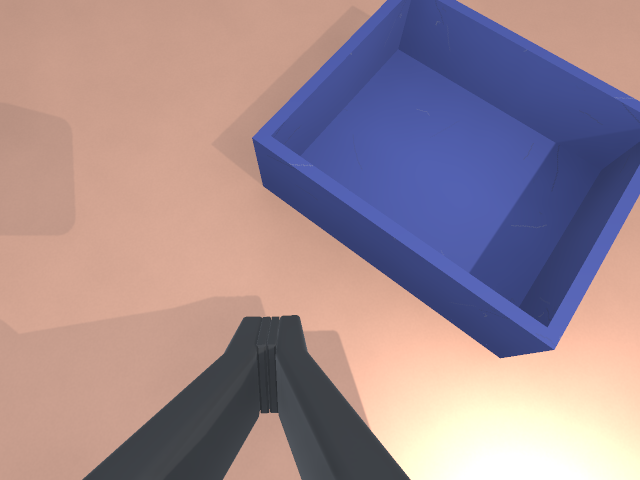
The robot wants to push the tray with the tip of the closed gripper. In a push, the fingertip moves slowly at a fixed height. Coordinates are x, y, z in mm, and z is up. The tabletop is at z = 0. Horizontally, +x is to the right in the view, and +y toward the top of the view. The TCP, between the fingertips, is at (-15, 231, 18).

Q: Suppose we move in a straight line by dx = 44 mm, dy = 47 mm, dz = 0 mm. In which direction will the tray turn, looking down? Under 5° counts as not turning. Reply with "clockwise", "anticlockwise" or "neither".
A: neither
